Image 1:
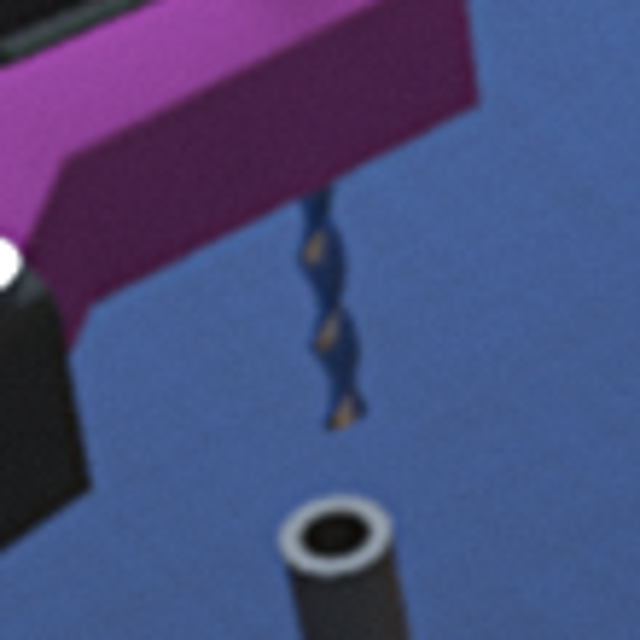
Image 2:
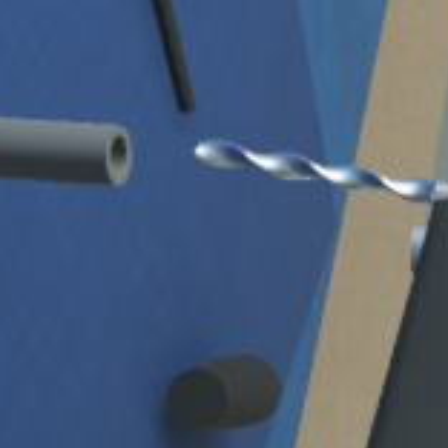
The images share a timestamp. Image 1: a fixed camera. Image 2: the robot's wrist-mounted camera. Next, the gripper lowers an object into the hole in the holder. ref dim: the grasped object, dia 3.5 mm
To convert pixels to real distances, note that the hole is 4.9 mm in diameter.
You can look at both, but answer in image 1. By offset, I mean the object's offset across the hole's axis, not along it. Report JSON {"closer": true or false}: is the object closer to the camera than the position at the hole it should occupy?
{"closer": false}
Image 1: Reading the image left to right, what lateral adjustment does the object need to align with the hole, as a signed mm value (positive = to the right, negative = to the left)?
-2.2 mm
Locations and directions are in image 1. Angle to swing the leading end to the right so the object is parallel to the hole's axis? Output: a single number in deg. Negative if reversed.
2
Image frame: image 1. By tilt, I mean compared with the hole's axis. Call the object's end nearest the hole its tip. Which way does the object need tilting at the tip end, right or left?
Right
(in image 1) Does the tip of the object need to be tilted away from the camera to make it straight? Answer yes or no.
no
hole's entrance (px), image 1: [335, 534]
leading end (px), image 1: [345, 418]
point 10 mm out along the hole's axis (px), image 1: [313, 428]
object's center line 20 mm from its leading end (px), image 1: [315, 222]
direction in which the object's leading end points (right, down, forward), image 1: [-0.03, 0.63, 0.78]
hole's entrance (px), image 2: [119, 155]
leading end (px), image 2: [199, 149]
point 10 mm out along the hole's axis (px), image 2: [197, 160]
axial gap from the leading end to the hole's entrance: 9.6 mm
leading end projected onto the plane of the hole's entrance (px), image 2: [125, 144]
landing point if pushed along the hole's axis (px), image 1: [365, 520]
